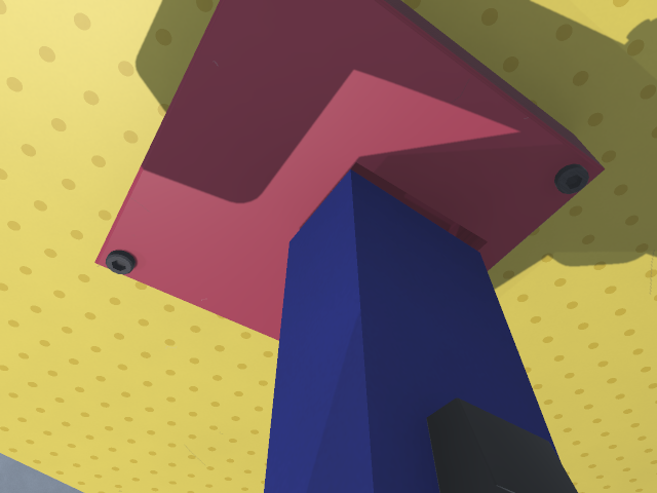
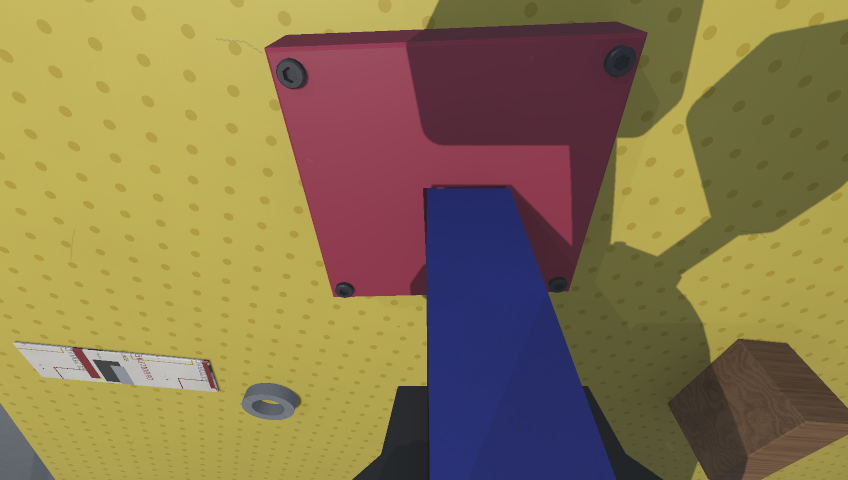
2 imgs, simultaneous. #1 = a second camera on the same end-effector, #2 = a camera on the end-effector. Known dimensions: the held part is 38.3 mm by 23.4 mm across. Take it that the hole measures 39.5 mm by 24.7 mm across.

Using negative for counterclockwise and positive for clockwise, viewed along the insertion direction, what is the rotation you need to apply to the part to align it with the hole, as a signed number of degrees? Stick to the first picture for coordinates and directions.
-2°

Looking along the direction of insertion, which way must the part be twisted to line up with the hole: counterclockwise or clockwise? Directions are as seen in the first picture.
counterclockwise

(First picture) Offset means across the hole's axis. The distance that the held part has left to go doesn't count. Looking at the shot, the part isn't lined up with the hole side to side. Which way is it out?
Left

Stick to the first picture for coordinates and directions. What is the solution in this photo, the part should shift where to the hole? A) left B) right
B

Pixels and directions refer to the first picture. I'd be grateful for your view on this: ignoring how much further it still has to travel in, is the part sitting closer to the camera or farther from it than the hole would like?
closer

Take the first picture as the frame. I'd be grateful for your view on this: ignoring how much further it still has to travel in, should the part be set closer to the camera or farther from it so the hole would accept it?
farther

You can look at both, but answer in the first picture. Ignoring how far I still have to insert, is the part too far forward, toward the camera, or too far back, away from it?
It's too far forward.
